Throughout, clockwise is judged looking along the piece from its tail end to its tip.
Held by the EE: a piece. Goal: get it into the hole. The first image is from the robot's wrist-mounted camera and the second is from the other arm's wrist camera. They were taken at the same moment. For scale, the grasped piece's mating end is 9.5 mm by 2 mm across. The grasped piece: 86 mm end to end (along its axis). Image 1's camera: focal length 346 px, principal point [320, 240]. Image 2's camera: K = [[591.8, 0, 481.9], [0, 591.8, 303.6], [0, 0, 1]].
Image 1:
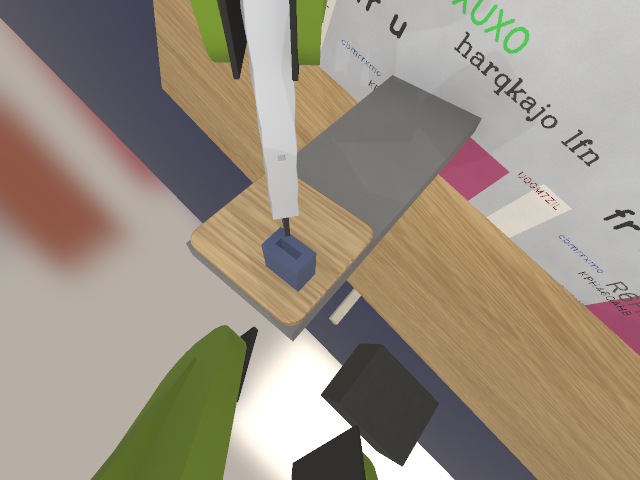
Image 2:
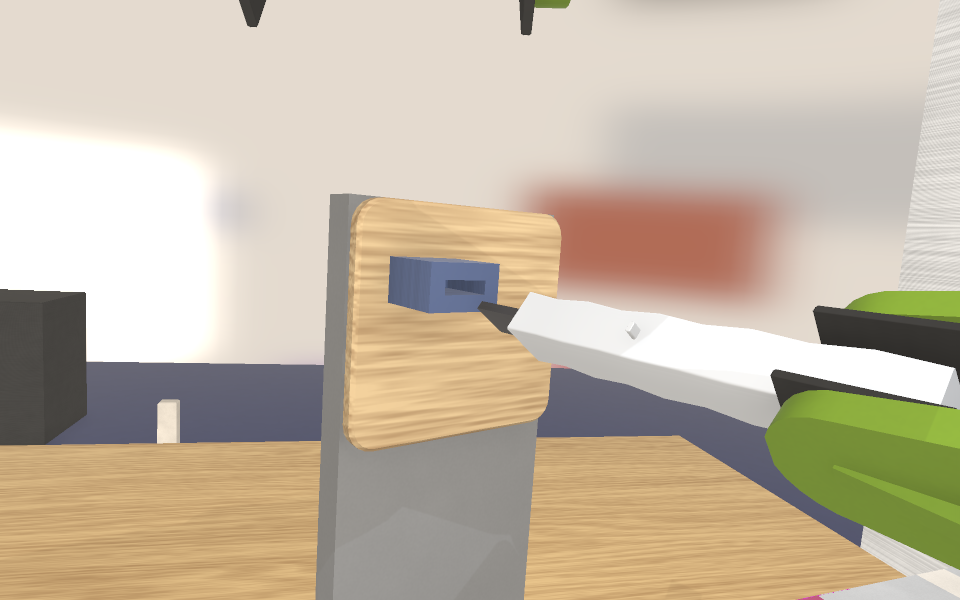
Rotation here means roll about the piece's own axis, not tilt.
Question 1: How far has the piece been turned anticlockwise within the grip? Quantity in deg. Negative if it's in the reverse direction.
13
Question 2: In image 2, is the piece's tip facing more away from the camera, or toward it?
away
